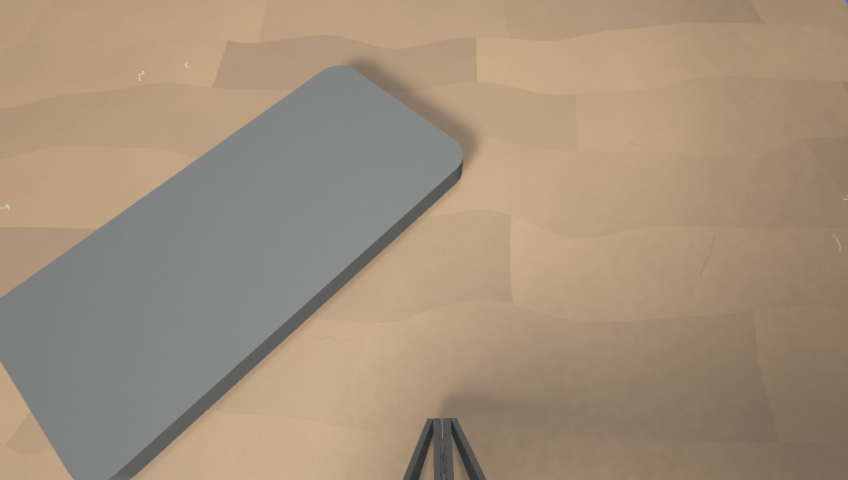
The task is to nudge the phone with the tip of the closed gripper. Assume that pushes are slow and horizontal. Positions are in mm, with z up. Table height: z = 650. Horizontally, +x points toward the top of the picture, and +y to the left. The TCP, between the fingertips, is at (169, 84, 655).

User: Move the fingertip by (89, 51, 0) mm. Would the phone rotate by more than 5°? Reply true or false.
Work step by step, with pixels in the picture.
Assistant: The push goes from (442, 425) to (299, 173).
In the picture, it goes mostly up.
The center of mass is at (246, 236).
The push's line passes right of the center of mass.
Pushing up, right of the center of mass, turns it counterclockwise.
Answer: true

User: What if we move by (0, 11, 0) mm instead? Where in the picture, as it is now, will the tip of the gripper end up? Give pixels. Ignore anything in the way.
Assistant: (401, 425)

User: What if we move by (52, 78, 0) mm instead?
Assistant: (206, 262)
